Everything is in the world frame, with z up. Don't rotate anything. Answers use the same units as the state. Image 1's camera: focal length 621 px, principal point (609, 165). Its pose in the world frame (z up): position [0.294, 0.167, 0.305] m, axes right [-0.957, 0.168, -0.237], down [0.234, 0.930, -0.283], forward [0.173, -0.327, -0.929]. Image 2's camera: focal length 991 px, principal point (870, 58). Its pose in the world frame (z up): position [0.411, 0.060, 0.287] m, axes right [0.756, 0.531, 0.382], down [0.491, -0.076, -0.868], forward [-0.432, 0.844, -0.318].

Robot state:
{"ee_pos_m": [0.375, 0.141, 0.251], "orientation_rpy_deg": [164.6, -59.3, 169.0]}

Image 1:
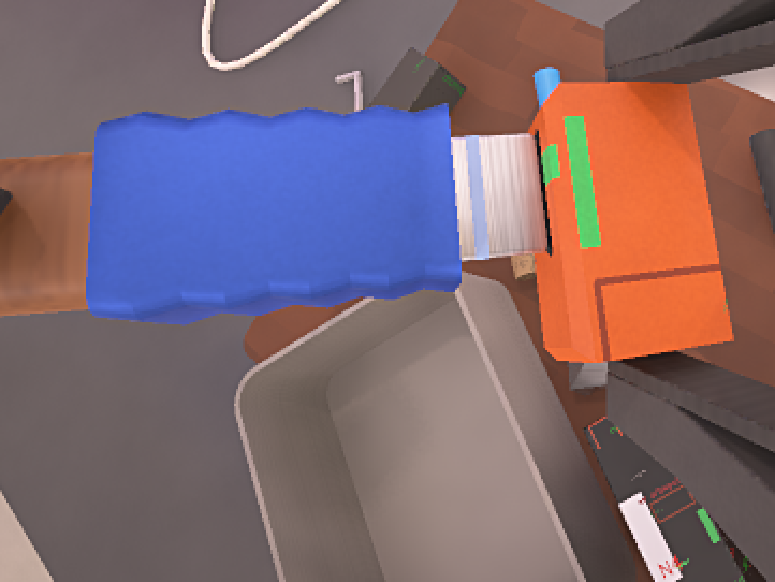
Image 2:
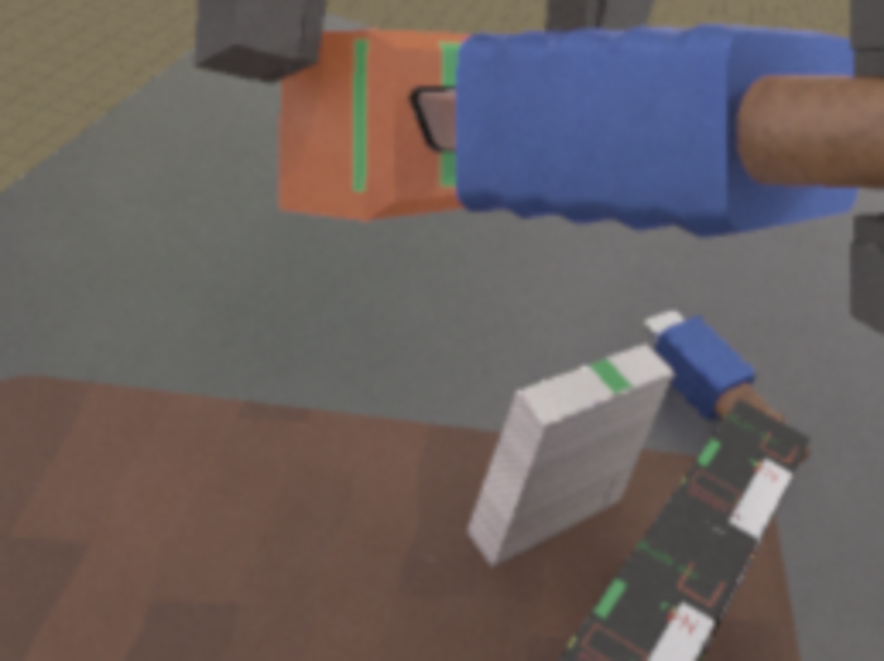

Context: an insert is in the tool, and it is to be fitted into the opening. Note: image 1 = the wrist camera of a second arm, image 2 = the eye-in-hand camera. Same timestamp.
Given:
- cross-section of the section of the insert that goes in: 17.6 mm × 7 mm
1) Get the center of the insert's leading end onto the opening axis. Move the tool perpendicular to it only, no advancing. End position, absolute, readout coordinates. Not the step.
[0.375, 0.141, 0.251]

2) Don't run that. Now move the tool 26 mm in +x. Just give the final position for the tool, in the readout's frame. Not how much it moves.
[0.401, 0.141, 0.251]
